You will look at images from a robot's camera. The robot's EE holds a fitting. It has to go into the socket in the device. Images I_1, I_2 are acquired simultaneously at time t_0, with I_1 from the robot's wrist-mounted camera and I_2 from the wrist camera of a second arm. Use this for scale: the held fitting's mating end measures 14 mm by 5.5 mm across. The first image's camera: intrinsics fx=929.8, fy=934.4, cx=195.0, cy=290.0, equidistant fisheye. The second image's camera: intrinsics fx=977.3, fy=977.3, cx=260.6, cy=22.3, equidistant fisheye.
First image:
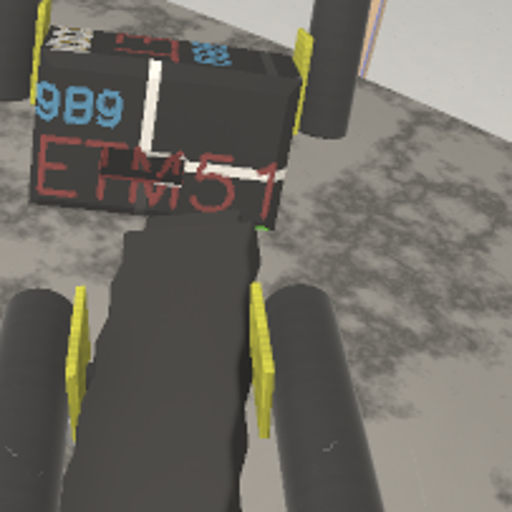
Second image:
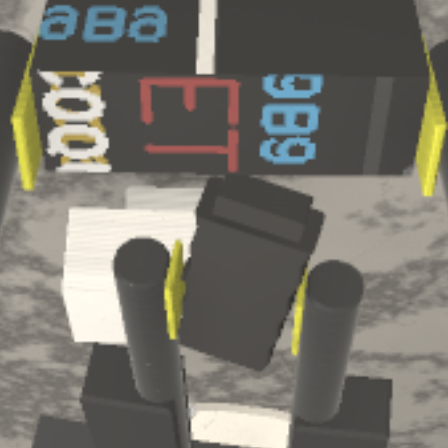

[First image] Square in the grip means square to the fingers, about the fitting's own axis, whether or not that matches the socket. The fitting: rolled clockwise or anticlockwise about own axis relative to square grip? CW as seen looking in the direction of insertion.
anticlockwise
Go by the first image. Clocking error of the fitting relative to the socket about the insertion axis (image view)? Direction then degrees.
CCW 16.9 deg
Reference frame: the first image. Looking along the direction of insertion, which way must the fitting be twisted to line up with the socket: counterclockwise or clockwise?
clockwise
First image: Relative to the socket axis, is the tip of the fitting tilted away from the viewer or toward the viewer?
toward
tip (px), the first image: (195,227)
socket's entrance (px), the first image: (142,166)
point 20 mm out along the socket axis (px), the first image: (140,216)
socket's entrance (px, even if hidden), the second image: (209,87)
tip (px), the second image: (265,196)
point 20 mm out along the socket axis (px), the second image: (209,185)
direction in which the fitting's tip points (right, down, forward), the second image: [0.14, -0.65, -0.74]
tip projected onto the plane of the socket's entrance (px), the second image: (271,88)
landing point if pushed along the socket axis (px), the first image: (191,171)
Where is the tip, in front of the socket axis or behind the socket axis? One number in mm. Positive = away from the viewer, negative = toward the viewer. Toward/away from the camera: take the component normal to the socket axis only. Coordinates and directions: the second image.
0
